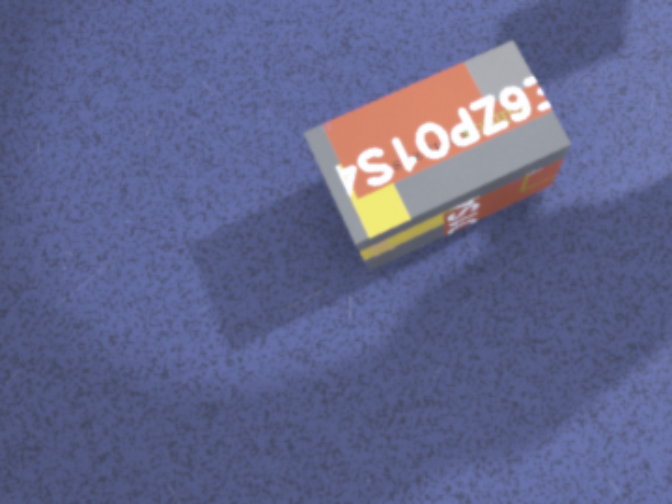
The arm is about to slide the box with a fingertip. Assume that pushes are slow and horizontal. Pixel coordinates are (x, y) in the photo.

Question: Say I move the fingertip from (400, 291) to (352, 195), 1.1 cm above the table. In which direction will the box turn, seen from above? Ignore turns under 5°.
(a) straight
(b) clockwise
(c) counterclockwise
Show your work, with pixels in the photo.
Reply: In the photo, it goes mostly up.
The center of mass is at (438, 161). Projected to the push's height, it's at (438, 172).
The push's line passes left of the center of mass.
Pushing up, left of the center of mass, turns it clockwise.
Answer: b
